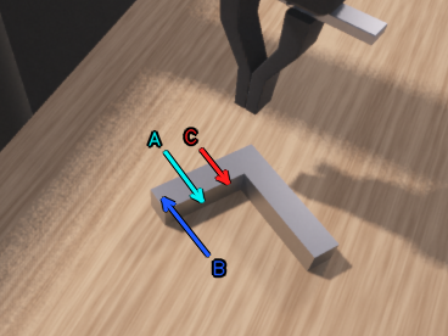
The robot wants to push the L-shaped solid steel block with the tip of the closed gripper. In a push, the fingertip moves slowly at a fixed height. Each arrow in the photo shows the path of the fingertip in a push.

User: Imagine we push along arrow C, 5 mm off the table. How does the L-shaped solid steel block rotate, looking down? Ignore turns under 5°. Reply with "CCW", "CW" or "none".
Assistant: none
